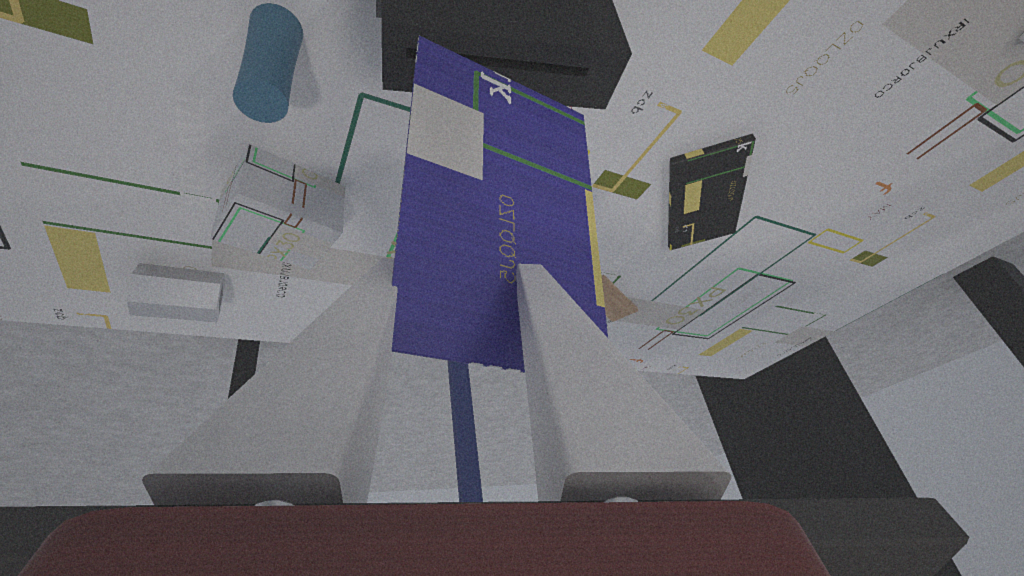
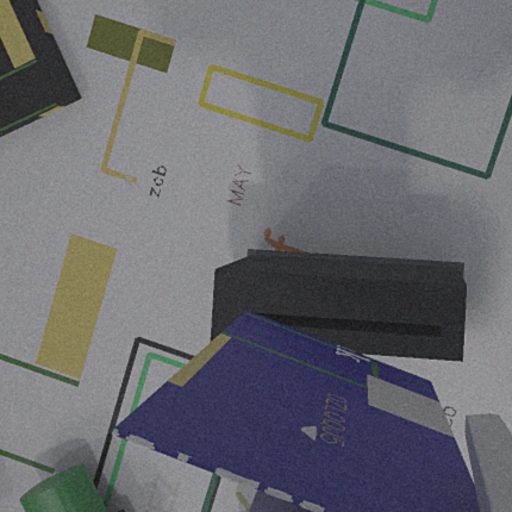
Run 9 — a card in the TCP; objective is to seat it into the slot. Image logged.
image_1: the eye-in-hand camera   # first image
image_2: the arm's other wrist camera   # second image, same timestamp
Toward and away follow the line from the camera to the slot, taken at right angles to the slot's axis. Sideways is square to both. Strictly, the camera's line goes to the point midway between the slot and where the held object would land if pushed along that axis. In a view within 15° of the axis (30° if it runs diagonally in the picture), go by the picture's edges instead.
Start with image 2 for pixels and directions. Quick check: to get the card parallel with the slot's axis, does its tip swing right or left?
right

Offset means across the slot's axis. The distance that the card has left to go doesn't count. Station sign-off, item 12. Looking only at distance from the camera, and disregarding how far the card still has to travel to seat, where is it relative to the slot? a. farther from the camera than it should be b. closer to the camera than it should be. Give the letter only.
a

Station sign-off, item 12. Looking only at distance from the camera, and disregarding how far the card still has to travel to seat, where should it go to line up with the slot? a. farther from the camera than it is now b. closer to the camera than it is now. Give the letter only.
b

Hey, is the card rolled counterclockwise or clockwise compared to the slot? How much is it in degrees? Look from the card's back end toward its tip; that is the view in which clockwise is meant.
18 degrees clockwise

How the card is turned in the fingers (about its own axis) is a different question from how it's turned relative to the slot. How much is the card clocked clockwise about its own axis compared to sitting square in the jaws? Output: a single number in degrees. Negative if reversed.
24

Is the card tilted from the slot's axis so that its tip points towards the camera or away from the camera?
away
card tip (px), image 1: (508, 79)
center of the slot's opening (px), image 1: (501, 63)
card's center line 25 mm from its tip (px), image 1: (509, 146)
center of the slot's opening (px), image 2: (344, 324)
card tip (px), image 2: (338, 346)
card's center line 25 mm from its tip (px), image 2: (334, 372)
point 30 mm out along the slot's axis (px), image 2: (328, 353)
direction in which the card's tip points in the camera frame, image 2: [-0.04, 0.07, 1.00]
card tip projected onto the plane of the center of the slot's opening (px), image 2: (344, 336)
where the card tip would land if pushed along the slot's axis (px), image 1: (503, 53)

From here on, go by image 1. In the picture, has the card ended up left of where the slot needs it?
No

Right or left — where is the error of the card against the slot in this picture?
Right
